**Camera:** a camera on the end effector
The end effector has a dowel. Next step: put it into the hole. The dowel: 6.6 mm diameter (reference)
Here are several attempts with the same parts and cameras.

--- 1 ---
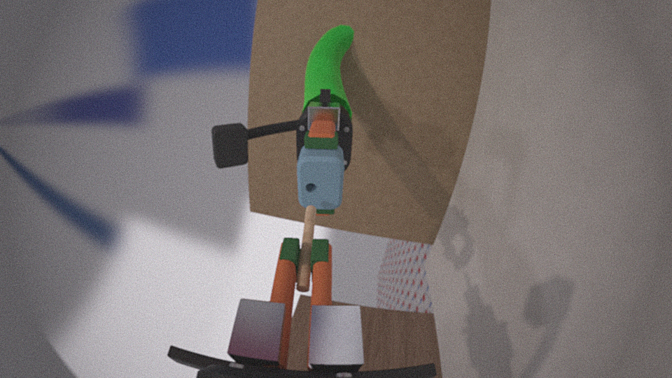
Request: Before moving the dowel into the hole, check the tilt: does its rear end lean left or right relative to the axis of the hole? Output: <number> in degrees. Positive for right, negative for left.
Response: 0
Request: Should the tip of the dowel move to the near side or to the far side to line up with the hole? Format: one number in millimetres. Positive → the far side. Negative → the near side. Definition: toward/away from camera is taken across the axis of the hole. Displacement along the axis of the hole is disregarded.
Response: -8.8
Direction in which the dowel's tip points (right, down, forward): [-0.01, -0.57, 0.82]

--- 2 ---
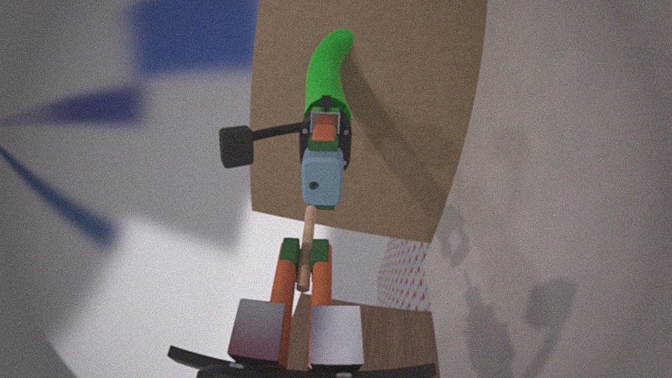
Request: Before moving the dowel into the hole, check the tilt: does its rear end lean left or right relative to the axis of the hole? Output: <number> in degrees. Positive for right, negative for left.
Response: 0
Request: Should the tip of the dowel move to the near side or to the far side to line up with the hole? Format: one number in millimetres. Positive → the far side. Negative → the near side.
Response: 0.0
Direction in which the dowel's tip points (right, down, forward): [-0.01, -0.57, 0.82]

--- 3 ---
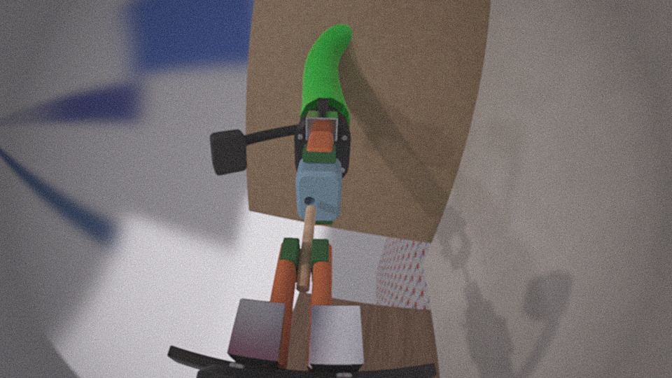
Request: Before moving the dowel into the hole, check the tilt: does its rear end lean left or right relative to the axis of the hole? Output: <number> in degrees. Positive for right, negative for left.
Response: -1
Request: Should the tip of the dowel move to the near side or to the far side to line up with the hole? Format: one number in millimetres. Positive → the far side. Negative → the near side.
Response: 0.3
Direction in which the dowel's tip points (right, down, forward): [-0.01, -0.57, 0.82]

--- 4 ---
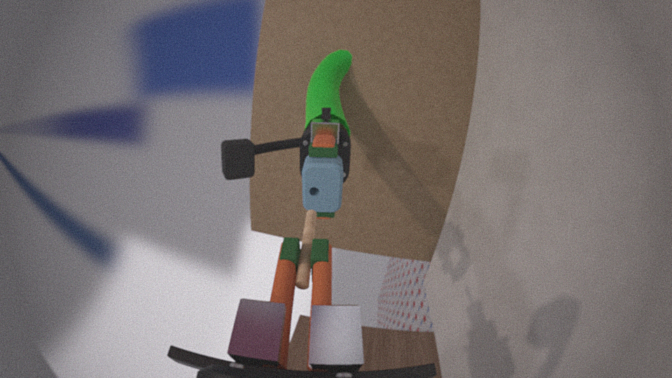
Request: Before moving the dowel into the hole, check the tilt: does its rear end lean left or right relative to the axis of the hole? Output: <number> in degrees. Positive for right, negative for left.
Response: 0
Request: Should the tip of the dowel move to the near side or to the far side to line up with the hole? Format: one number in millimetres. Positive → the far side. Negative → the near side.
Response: -1.2
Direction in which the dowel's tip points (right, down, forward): [-0.01, -0.47, 0.88]

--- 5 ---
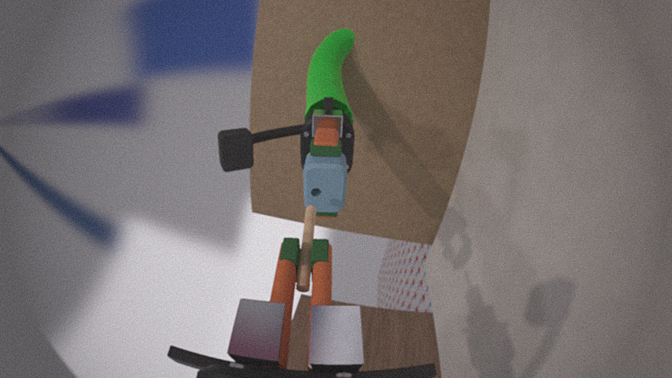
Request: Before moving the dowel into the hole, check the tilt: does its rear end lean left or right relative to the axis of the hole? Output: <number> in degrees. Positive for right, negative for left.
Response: 0
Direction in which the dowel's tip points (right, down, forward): [-0.01, -0.57, 0.82]

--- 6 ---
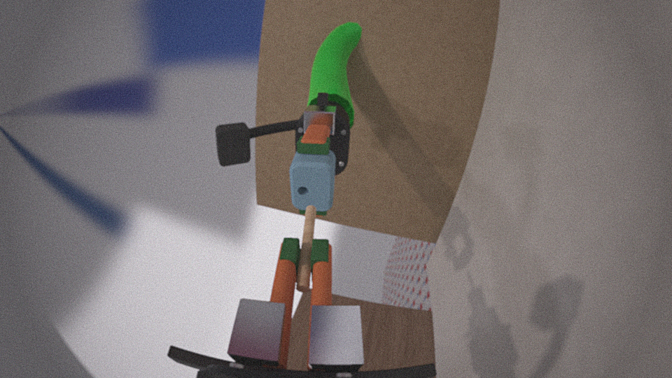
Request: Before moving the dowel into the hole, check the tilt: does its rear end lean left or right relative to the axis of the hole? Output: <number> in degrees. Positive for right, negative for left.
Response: 2
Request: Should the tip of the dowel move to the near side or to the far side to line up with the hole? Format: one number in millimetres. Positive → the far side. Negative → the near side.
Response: -0.2
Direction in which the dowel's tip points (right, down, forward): [-0.01, -0.57, 0.82]
